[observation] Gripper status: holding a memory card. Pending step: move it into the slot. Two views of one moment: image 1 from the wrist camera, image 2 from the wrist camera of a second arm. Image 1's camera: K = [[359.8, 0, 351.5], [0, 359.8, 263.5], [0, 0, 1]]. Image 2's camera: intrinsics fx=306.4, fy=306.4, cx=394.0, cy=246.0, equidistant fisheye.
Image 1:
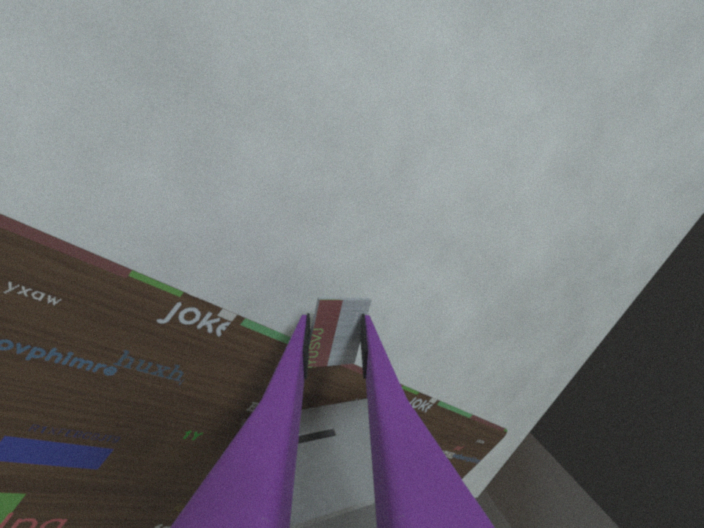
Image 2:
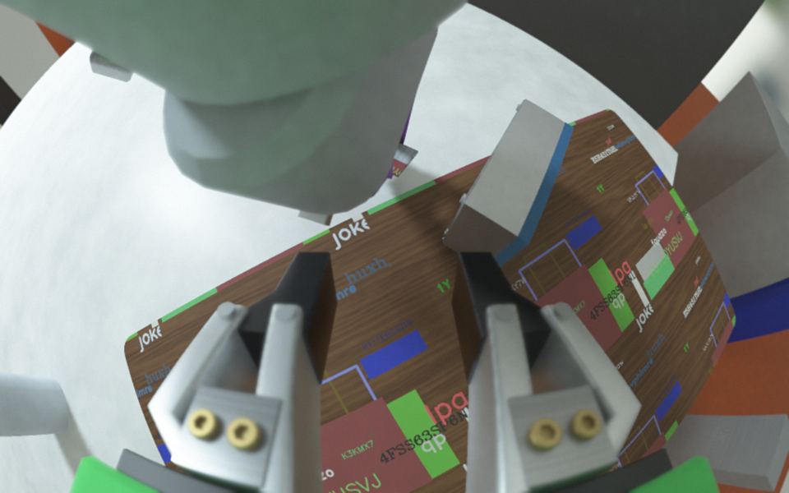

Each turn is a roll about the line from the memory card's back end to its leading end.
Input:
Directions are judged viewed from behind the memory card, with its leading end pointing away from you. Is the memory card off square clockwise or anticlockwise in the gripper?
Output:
Anticlockwise

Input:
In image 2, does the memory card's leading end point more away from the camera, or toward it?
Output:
Toward

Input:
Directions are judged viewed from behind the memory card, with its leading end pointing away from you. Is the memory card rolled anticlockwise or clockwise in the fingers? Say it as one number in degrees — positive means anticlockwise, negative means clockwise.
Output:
24

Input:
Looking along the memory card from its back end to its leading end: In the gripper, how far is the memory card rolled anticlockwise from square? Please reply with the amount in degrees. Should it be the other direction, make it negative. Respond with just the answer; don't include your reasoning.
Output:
24
